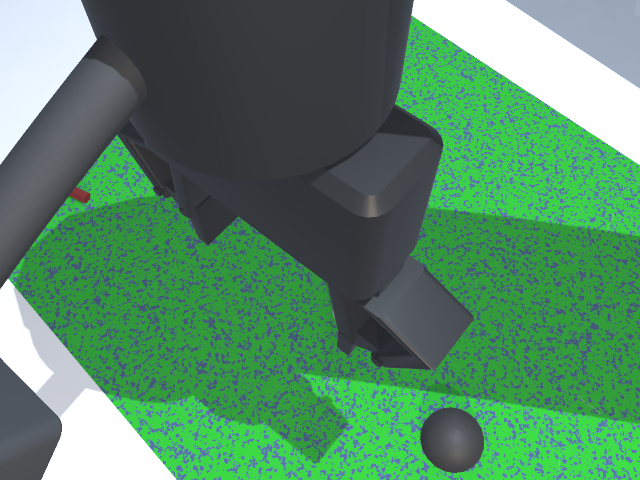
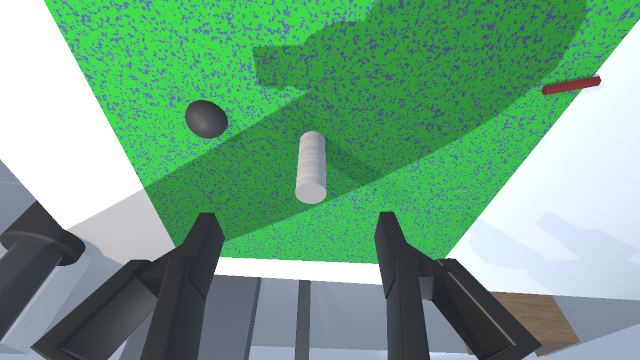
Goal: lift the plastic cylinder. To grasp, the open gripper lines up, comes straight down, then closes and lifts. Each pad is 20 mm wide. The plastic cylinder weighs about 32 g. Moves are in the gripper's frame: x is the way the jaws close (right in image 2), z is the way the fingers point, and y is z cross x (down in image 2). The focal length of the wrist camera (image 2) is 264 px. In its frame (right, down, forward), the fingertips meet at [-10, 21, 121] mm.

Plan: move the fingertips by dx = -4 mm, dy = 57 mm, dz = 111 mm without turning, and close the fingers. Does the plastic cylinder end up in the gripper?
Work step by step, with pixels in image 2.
Open fingertips: [265, 163] and [344, 162]
Their height above the table: 35 mm
Way in: clear.
The fingers overlap it by 36 mm from their tips.
Width at the pads: 25 mm
Once gripped, the pads press on it head-on.
Weight: about 32 g
Center of mass: [311, 164], 2 mm horizontally from the middle of where it's gripped
The pads can hold that.
Answer: Yes

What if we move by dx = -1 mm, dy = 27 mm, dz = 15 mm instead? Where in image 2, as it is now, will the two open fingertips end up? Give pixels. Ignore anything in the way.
[238, 232] and [364, 232]

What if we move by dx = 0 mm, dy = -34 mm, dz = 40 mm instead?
[224, 115] and [373, 115]

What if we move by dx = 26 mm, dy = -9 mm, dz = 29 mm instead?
[281, 169] and [421, 169]

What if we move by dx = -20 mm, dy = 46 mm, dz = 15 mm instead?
[214, 250] and [330, 249]

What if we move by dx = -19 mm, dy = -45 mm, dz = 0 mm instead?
[130, 147] and [341, 146]

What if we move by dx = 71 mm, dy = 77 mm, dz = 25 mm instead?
[354, 260] and [453, 260]

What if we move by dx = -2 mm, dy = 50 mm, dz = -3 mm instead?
[237, 282] and [361, 281]

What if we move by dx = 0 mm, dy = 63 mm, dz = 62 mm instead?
[261, 209] and [352, 209]
